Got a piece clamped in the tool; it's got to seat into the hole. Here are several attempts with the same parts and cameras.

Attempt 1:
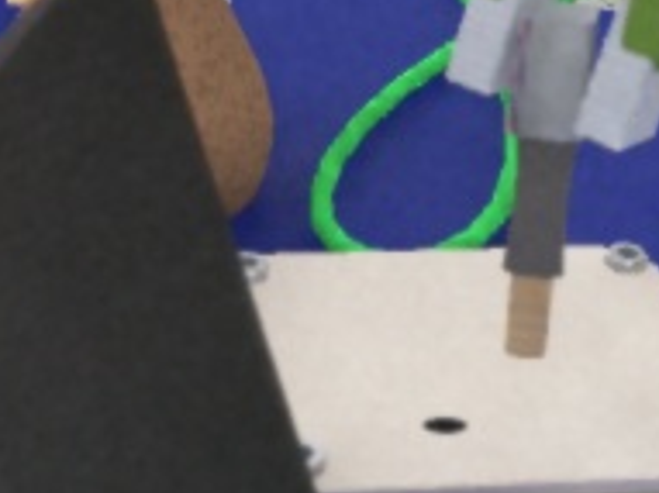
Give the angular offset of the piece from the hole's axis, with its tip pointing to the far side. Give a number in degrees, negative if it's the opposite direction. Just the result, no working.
-3
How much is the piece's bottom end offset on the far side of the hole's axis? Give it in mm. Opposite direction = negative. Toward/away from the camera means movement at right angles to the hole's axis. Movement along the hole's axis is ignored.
+2.5
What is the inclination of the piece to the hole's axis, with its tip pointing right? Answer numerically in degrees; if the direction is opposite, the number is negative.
+4
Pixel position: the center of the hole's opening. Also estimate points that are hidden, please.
[445, 425]
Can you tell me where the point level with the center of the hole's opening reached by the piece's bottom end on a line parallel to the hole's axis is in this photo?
[510, 425]

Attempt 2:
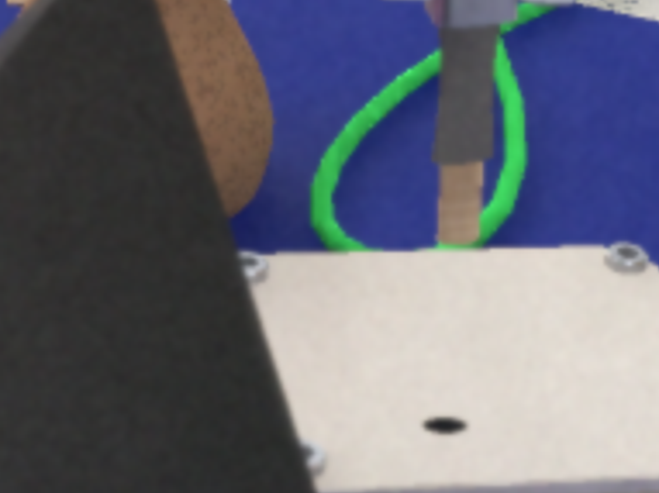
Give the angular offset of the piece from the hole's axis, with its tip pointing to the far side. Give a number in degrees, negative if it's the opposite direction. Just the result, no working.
+3
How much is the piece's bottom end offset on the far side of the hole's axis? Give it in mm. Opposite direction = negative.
+6.9
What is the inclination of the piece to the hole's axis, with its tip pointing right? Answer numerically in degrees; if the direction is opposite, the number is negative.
+5
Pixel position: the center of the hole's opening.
[445, 425]
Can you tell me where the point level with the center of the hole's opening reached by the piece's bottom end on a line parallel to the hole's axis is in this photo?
[433, 392]

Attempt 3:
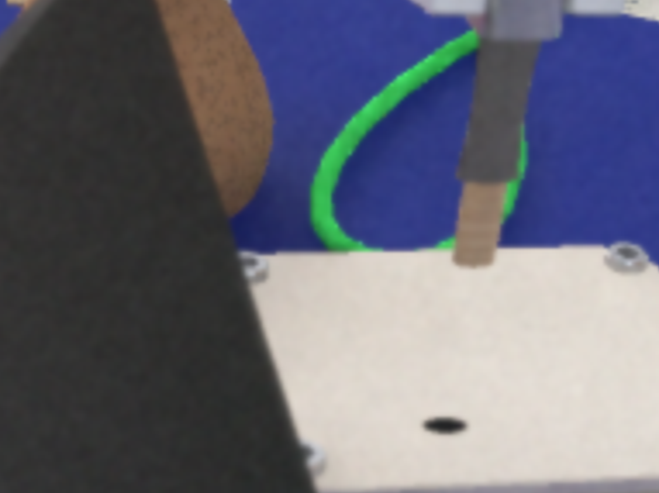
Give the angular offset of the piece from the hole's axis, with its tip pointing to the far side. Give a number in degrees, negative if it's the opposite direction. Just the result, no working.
0
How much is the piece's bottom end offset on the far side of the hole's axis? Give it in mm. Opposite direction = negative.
0.0
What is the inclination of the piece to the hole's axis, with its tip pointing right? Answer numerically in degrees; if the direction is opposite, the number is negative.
0
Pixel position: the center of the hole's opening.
[445, 425]
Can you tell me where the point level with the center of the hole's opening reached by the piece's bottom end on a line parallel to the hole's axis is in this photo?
[445, 425]
